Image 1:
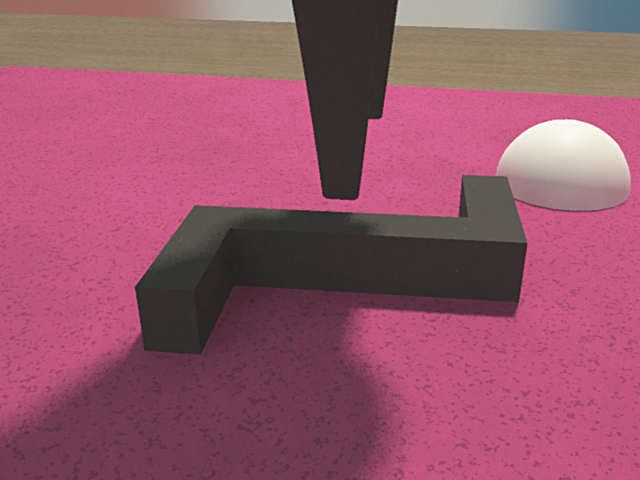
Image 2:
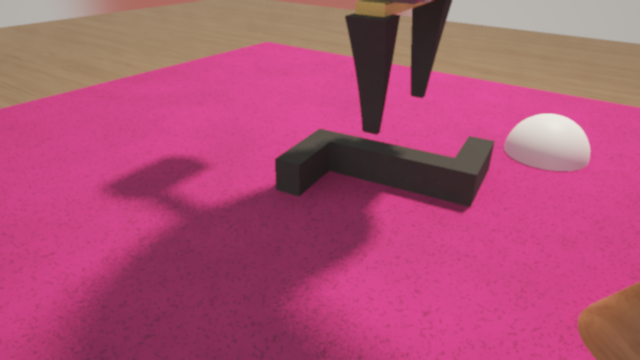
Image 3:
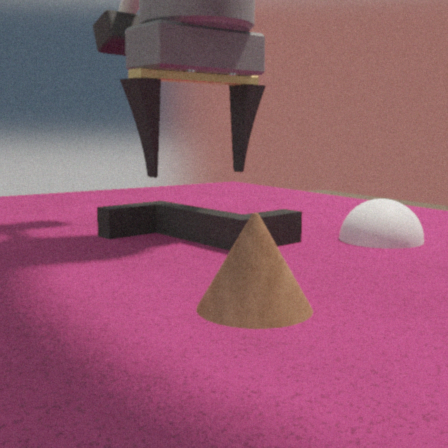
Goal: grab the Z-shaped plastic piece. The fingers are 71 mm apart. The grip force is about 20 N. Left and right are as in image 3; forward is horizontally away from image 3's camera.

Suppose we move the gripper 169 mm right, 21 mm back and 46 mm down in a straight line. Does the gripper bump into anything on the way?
Yes.
